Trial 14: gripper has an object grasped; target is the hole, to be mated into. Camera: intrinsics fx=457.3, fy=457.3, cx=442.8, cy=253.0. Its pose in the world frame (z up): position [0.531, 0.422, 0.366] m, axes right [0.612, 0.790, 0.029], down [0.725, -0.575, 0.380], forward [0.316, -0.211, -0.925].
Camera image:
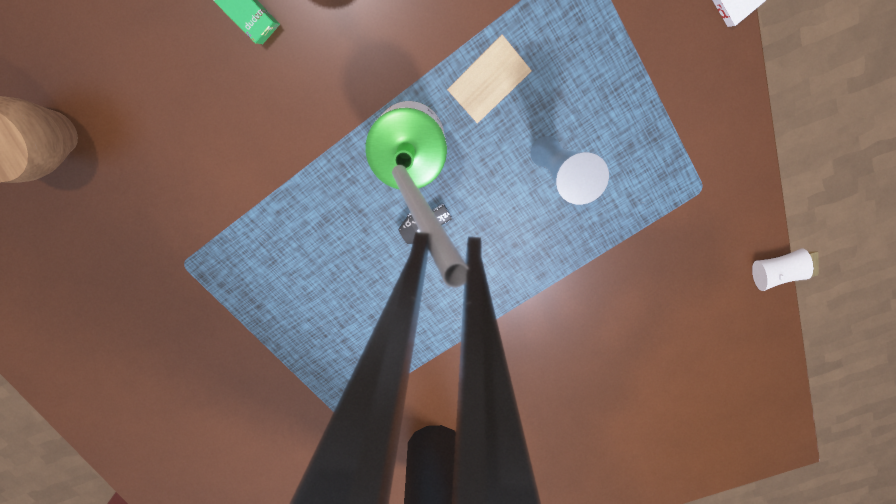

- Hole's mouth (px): [403, 160]
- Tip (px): [399, 172]
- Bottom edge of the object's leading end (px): [399, 179]
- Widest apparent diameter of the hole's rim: 16 px
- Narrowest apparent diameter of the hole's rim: 16 px
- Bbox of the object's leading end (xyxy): [392, 165, 406, 179]

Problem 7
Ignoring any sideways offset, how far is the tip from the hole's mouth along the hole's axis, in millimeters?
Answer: Hard to tell from nearly end-on: about 5 to 35 mm. A side view would help.
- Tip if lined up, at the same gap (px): [401, 168]
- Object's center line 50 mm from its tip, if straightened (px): [392, 195]
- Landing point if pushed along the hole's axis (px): [401, 164]

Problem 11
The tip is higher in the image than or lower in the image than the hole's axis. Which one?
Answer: Lower

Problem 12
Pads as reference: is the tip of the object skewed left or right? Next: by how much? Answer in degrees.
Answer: Left, 15.6°

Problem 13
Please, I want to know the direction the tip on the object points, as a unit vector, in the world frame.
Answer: [-0.13, -0.13, -0.98]

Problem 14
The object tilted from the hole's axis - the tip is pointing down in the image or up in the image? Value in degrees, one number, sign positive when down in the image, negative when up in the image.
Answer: -1.2

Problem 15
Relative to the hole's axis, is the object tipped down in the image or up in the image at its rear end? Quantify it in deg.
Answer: Down, 1.2°

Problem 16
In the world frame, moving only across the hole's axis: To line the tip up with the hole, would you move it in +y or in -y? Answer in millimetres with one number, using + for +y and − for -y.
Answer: 2
